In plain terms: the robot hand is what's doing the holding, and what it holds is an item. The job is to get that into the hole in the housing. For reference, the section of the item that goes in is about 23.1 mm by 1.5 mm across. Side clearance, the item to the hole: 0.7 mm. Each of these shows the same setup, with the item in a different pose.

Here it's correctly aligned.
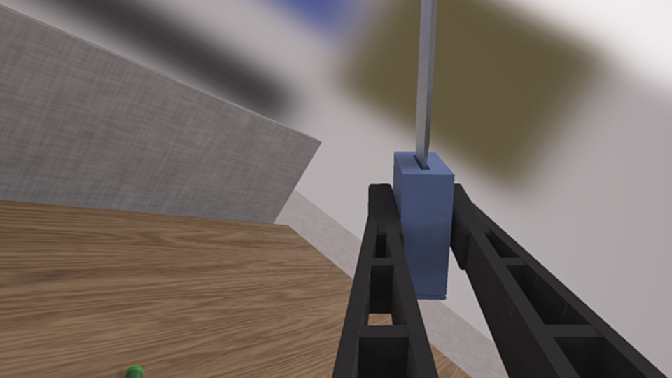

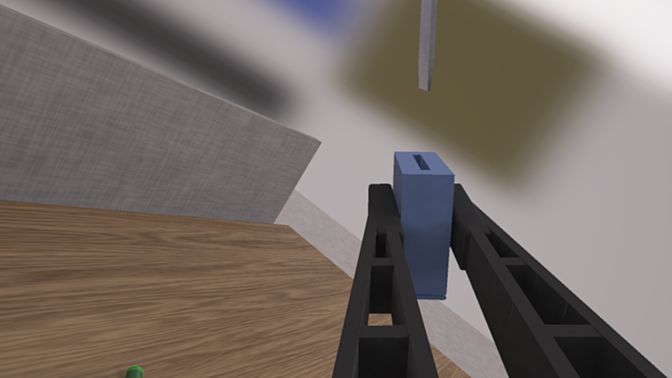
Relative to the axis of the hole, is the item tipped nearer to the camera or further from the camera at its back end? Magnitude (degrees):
0°

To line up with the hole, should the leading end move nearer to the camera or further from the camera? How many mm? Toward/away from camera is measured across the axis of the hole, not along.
0 mm
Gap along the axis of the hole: 22 mm
